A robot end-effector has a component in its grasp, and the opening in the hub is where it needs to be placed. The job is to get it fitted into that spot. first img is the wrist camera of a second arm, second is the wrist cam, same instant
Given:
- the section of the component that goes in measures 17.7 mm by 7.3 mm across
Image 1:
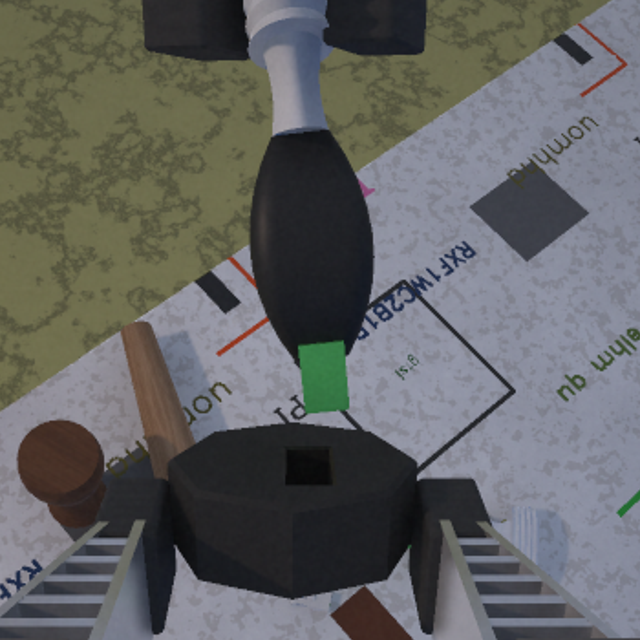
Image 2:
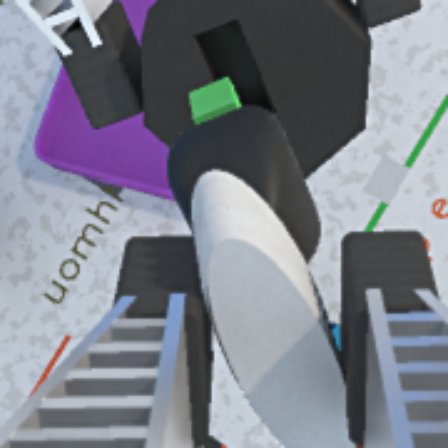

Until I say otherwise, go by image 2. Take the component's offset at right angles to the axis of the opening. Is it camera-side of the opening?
No.
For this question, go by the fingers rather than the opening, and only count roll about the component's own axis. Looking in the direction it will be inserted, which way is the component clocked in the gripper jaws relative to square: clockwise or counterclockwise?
Counterclockwise
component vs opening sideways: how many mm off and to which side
0.9 mm, left
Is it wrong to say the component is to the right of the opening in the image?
Yes
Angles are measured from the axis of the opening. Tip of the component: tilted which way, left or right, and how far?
7° to the left
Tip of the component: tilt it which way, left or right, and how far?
7° to the right
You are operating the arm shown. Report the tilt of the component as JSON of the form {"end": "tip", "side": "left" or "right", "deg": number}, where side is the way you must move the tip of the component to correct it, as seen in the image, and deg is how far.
{"end": "tip", "side": "right", "deg": 7}
